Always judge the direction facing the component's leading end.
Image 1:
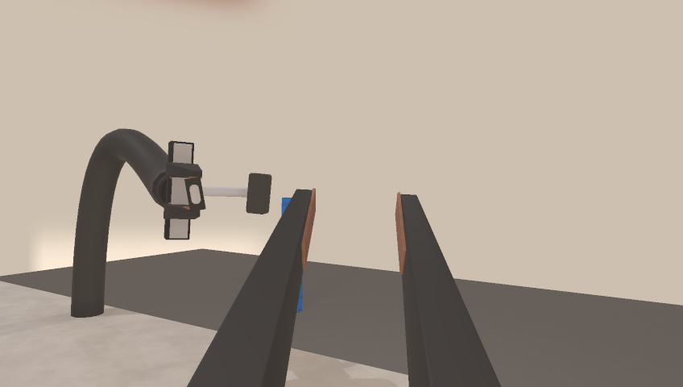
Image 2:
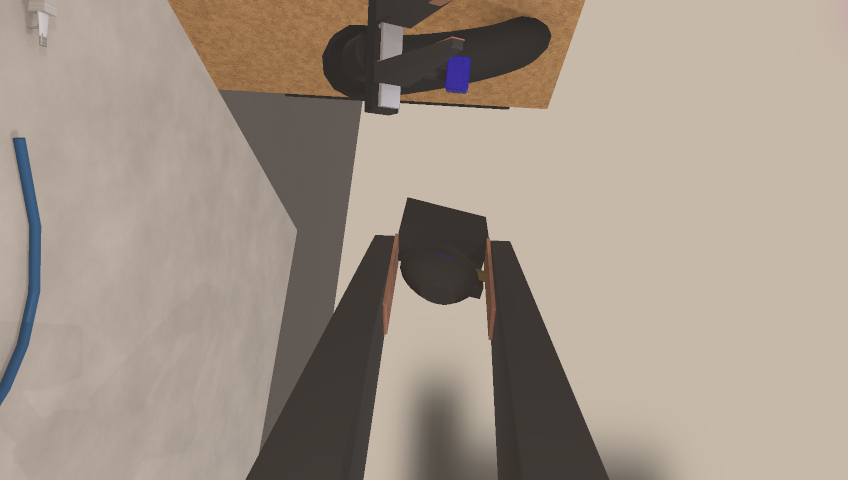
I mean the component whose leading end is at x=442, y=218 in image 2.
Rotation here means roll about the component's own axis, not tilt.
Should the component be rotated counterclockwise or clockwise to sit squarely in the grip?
clockwise
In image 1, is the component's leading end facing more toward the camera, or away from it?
toward
